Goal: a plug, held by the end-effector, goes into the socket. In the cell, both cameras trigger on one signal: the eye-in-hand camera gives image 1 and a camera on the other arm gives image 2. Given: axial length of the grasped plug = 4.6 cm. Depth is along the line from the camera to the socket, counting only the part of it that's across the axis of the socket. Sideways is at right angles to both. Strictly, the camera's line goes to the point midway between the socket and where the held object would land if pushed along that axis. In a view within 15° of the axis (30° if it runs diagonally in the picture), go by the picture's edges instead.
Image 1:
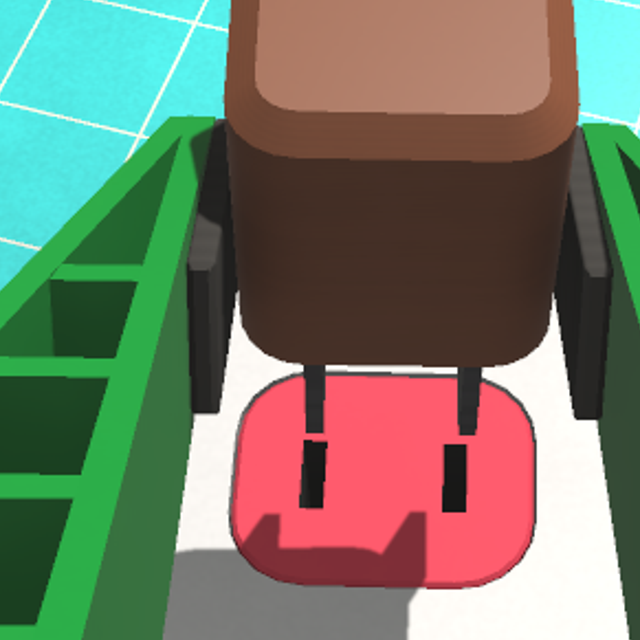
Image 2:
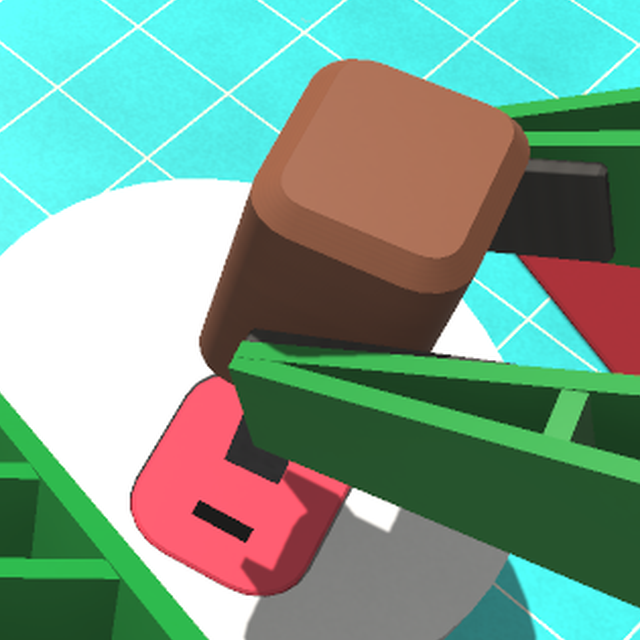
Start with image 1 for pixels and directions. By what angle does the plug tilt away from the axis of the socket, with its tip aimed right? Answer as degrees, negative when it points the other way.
-1.7
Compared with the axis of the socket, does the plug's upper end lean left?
No
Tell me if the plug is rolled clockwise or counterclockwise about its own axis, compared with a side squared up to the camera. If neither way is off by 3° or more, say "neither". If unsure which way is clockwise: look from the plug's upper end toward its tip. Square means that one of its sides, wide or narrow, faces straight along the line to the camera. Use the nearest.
neither
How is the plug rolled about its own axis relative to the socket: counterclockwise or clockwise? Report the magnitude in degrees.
Counterclockwise, 1.8°
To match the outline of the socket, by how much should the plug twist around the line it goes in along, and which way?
Clockwise, 1.8°.
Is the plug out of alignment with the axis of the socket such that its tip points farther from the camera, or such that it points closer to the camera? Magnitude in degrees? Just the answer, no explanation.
Closer, 1.9°
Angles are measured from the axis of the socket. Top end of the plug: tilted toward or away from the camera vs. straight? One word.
away
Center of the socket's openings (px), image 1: (384, 476)
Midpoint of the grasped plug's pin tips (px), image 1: (391, 405)
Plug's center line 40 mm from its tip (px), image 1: (401, 84)
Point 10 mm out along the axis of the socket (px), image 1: (382, 418)
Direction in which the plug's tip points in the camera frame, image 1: [-0.03, 0.60, 0.80]
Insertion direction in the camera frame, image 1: [0.00, 0.57, 0.82]
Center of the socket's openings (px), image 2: (245, 479)
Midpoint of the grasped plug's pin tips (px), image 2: (275, 425)
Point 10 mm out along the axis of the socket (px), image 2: (267, 440)
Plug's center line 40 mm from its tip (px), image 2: (378, 198)
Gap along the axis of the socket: 12.2 mm
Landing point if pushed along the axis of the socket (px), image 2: (248, 474)
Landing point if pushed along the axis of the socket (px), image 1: (392, 476)
